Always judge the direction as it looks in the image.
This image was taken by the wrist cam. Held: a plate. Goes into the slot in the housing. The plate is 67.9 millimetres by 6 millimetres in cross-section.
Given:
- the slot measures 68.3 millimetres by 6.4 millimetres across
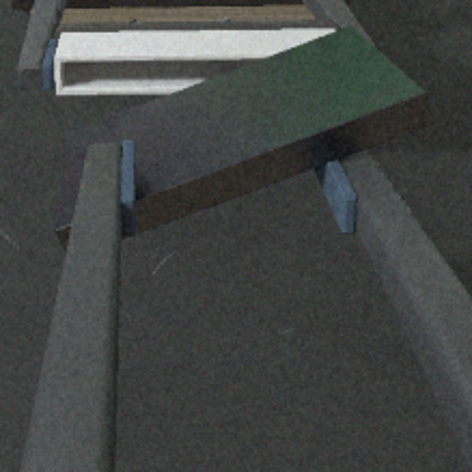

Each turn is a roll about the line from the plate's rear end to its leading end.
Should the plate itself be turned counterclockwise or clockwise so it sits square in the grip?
Clockwise

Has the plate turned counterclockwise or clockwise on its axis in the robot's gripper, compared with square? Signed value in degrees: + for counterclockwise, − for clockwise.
20
